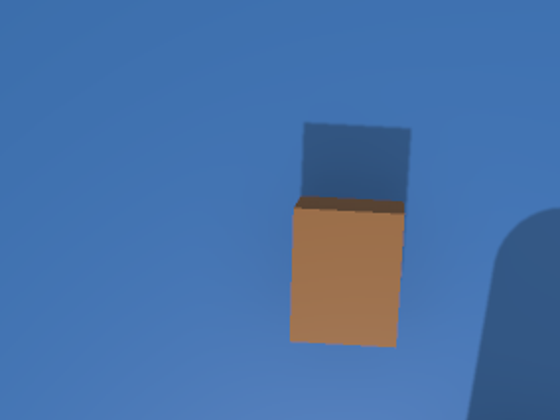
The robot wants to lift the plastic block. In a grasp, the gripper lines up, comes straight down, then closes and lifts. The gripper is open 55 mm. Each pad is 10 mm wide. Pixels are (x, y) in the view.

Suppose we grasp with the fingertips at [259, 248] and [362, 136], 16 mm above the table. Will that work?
No
